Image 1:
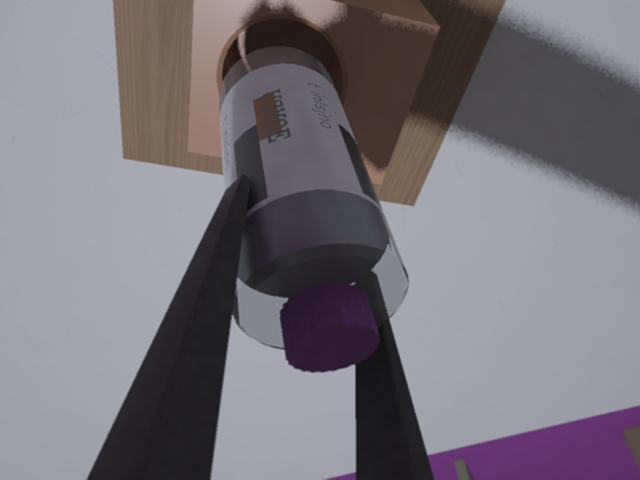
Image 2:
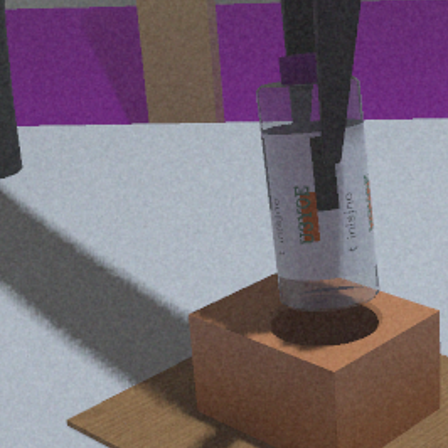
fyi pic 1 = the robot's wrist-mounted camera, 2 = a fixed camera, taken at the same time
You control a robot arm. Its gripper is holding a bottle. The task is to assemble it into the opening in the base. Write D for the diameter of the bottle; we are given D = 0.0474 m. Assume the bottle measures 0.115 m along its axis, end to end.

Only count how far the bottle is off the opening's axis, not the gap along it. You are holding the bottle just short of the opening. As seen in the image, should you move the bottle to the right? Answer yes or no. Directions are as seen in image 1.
Yes

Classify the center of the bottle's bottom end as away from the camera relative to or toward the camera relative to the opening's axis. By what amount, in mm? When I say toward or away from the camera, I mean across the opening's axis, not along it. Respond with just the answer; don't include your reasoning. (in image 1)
away, 3 mm

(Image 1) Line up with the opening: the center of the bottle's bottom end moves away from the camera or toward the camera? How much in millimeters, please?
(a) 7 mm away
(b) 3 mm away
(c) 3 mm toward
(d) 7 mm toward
c

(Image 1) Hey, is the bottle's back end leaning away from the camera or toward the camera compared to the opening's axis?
away

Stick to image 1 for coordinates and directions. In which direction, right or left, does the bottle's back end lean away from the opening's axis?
right
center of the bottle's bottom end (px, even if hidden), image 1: (277,100)
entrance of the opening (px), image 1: (282,84)
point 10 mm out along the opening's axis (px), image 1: (282,94)
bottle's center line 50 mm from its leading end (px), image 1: (295,179)
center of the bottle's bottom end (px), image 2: (330,298)
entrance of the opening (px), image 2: (324,319)
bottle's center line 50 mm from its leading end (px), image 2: (319,195)
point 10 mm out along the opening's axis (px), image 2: (323,300)
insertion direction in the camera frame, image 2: [0.03, 0.92, 0.40]
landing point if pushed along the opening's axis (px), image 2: (331,317)
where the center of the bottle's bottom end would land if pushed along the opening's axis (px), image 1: (278,90)

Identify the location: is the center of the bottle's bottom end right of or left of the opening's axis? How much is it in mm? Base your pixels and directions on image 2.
right, 3 mm

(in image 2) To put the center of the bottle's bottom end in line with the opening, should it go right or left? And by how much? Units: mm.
left, 3 mm
